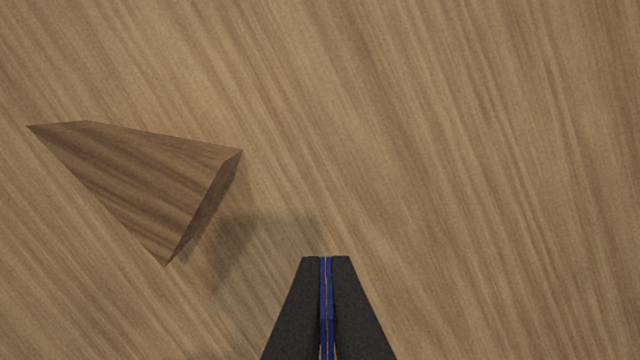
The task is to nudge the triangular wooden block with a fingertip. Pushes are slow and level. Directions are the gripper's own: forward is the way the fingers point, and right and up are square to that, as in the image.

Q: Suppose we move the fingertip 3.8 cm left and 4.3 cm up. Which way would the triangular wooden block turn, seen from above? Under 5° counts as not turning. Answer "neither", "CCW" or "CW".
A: CCW

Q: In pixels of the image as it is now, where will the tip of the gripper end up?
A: (186, 145)

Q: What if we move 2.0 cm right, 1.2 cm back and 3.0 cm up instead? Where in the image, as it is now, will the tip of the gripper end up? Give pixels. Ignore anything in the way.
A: (405, 199)

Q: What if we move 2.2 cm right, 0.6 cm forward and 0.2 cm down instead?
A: (393, 273)

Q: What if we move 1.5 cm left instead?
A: (277, 280)
